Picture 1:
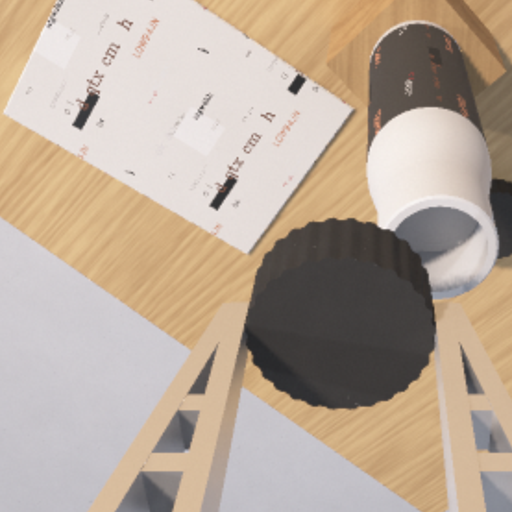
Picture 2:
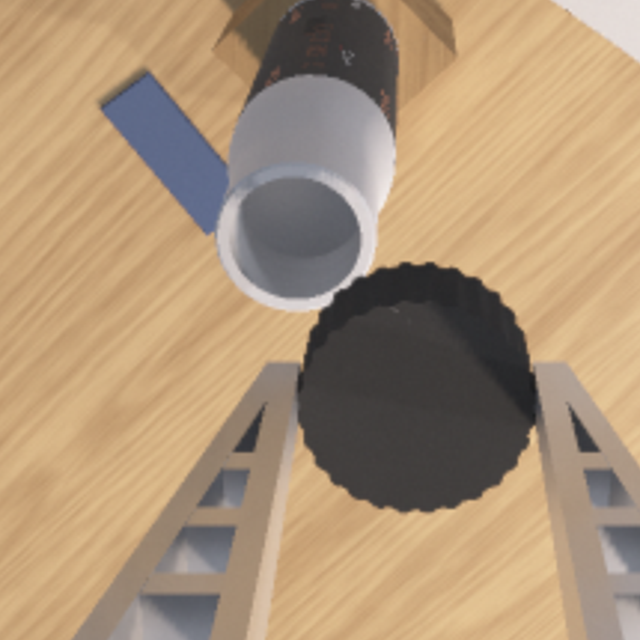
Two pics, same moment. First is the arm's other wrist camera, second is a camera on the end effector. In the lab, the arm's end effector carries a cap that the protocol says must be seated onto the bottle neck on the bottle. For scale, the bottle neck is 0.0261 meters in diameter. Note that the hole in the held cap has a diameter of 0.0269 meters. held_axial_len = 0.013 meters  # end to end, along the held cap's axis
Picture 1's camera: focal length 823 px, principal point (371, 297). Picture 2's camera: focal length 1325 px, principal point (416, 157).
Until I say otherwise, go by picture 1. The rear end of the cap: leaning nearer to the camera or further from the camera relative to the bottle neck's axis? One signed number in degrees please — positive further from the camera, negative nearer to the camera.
0

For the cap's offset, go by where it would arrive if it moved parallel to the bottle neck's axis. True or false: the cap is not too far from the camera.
True
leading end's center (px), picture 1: (342, 295)
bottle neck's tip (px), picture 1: (438, 250)
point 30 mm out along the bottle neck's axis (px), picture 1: (448, 333)
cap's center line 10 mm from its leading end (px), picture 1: (341, 328)
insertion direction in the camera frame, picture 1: [0.01, -0.56, 0.83]
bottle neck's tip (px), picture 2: (295, 239)
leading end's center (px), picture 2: (416, 365)
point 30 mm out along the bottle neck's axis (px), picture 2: (277, 320)
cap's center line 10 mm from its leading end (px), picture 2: (416, 399)
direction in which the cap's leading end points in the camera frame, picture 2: [0.00, -0.32, 0.95]
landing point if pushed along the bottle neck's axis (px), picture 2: (415, 282)
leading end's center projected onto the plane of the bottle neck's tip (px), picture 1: (347, 219)
